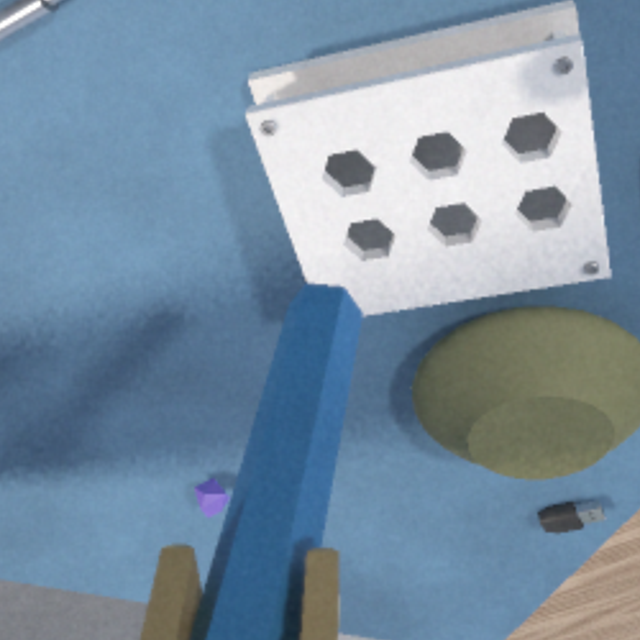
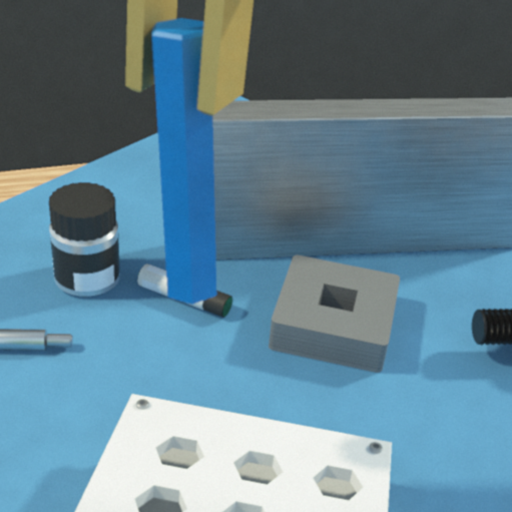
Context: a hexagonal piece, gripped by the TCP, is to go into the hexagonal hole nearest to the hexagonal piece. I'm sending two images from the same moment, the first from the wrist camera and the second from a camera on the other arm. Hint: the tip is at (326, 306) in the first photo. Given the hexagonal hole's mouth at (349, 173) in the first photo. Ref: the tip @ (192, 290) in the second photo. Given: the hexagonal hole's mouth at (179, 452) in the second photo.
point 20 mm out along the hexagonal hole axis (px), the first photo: (343, 210)
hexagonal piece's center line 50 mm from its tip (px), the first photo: (275, 518)
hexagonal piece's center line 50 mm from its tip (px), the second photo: (185, 132)
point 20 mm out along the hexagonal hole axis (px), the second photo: (182, 405)
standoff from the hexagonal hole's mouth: 61.9 mm
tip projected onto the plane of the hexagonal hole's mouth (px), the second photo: (181, 448)
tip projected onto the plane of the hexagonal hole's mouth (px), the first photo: (347, 167)
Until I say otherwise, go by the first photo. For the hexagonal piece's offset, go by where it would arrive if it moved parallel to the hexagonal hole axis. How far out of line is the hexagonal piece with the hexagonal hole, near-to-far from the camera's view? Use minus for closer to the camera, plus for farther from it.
-2.0 mm
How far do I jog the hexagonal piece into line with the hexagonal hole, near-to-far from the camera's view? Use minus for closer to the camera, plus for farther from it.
+2.0 mm
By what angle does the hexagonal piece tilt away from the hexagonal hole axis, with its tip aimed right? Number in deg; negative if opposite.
3
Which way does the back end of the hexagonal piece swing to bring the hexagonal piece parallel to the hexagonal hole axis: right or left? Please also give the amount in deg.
right, 3°
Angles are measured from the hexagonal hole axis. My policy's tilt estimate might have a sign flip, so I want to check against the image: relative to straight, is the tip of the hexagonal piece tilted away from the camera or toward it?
The tip is tilted toward the camera.
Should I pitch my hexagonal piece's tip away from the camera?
Yes.
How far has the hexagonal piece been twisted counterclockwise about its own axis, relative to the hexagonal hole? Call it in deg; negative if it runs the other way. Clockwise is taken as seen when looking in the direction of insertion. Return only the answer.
-16
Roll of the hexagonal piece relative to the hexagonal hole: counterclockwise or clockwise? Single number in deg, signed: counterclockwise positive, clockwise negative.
-16
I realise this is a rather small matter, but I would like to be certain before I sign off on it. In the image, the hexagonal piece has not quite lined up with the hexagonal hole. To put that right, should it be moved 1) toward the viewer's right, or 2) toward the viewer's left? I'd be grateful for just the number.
1
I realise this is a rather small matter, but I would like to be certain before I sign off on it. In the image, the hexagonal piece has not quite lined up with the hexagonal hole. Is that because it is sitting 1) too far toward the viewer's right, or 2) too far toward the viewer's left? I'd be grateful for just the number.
2
